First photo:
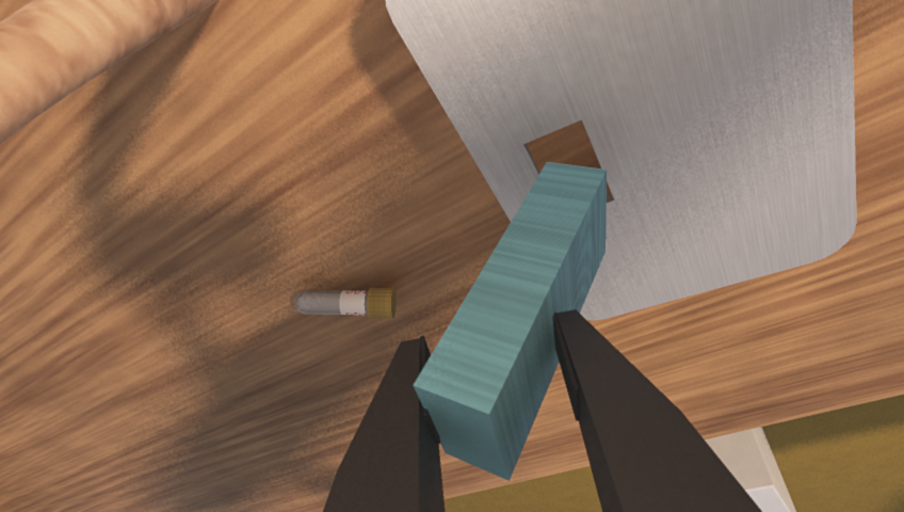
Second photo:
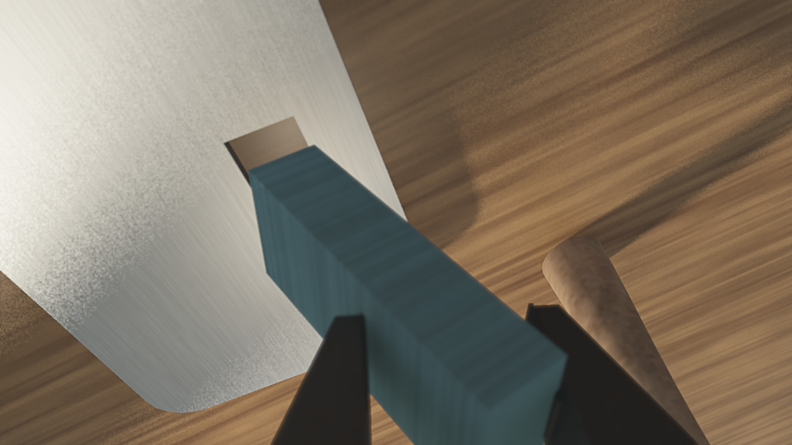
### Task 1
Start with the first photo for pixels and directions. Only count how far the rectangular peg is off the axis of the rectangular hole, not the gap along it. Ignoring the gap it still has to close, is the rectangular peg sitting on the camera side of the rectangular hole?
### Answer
No
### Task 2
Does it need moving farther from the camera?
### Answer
No.
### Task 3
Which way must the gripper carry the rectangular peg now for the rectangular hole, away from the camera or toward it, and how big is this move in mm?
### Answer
Toward the camera, 1.8 mm.
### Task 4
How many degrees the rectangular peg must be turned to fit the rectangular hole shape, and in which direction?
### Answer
18° counterclockwise
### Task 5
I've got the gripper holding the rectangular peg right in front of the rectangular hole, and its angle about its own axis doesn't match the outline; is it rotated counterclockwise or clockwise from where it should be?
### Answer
It's rotated 18° clockwise from where it should be.
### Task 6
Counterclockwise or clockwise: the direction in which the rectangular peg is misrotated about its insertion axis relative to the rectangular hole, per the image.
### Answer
clockwise
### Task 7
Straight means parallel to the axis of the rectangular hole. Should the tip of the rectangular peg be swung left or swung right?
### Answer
It should be swung left.
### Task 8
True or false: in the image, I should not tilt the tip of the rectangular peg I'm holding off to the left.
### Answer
False
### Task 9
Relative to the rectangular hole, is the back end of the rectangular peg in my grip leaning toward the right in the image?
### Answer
No
